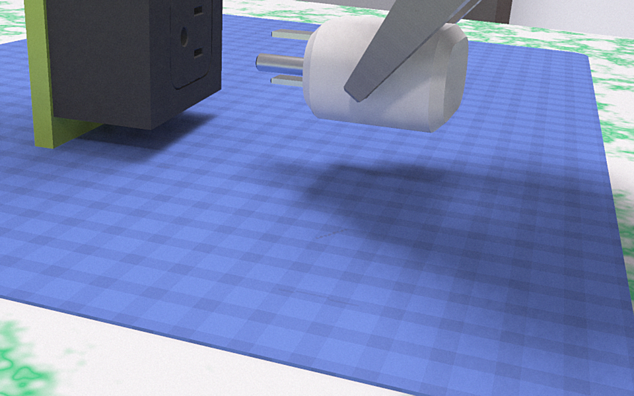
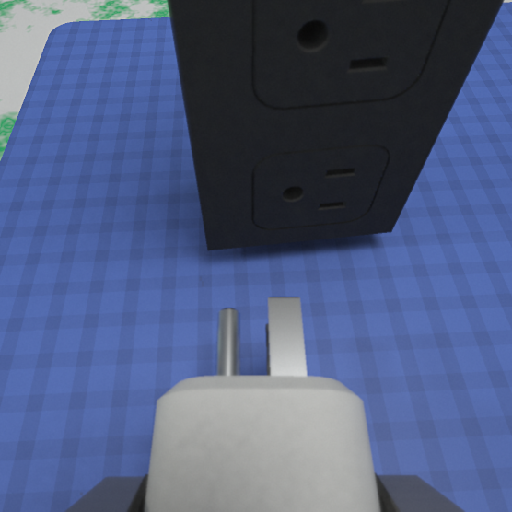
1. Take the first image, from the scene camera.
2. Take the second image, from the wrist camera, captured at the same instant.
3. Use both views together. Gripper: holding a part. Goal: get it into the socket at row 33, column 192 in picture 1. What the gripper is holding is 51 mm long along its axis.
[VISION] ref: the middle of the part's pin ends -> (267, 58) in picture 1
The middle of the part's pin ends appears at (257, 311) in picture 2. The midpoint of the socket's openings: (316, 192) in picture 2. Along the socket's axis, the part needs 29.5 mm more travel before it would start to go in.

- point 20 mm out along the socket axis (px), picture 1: (255, 40)
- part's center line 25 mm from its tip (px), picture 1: (355, 67)
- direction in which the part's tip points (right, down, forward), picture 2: [0.01, -0.81, 0.59]
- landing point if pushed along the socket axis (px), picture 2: (242, 202)
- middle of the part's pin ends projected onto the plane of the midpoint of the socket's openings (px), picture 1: (166, 47)
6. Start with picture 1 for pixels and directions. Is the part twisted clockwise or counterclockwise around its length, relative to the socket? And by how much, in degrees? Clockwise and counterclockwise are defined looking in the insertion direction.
clockwise, 1°
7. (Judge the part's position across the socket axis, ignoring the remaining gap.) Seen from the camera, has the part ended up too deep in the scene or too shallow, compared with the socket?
Too shallow
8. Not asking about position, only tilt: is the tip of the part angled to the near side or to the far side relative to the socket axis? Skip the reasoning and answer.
far side
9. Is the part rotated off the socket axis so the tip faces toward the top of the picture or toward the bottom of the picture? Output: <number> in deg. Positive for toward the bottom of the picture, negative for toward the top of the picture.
0
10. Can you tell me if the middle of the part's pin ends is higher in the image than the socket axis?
no
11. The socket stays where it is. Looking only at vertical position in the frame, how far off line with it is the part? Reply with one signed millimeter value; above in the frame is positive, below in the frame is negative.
-4.6 mm
